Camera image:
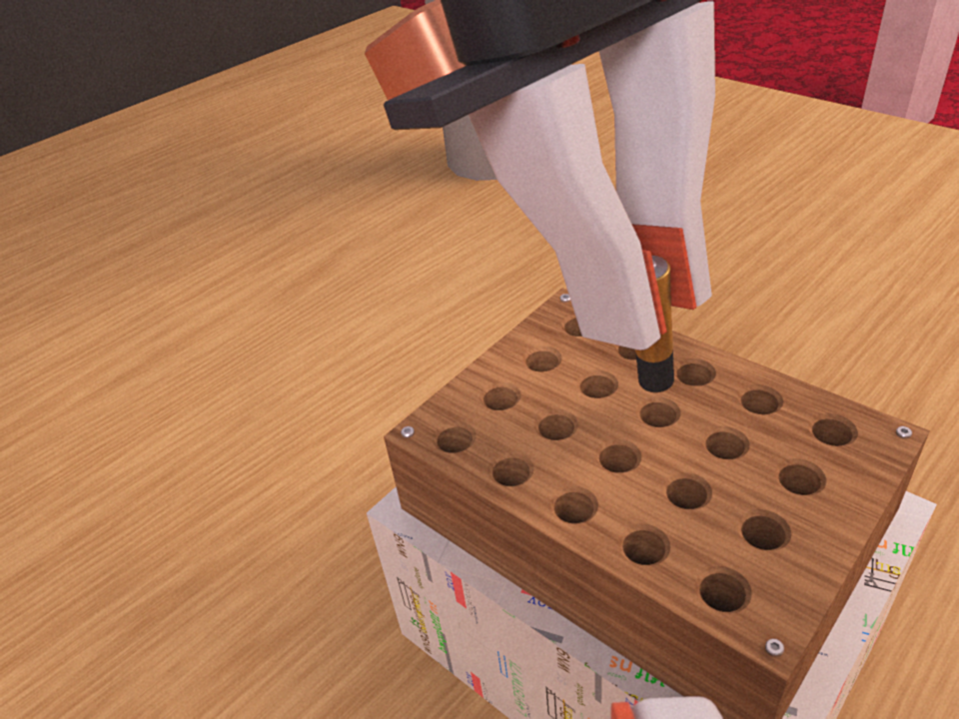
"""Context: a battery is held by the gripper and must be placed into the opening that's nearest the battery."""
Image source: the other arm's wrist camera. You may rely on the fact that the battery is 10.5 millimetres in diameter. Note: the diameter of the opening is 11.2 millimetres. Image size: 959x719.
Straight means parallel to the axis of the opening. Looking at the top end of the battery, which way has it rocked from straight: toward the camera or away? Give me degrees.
Toward the camera, 7°
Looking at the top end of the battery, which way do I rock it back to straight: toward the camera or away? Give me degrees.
Away from the camera, 7°
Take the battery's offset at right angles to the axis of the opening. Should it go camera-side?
No.
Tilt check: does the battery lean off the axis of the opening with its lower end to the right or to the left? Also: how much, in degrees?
5° right
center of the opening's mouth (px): [658, 411]
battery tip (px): [656, 380]
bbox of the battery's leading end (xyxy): [639, 367, 673, 393]
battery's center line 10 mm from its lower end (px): [654, 357]
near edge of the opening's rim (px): [657, 424]
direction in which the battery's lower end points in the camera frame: [0.20, 0.68, 0.71]
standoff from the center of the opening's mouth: 15 mm
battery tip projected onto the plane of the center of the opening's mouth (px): [653, 415]
